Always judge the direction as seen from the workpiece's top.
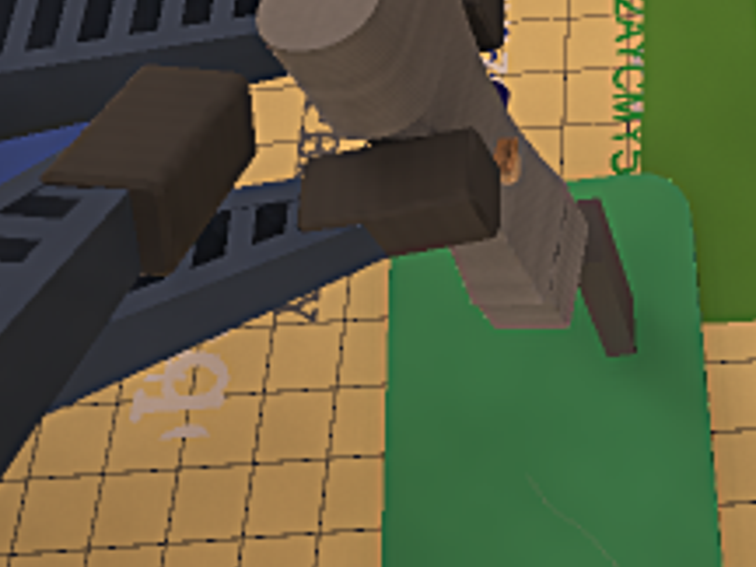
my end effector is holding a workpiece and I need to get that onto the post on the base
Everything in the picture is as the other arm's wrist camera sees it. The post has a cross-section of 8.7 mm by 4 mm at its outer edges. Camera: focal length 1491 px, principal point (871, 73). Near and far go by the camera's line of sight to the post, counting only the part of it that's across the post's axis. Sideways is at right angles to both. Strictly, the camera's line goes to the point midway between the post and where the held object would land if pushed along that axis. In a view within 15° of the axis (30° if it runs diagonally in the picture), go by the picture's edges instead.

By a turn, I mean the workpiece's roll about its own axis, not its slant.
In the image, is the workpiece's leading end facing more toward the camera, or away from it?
away

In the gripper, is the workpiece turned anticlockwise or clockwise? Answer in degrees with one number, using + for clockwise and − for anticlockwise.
11

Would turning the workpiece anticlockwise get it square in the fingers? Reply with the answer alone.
yes
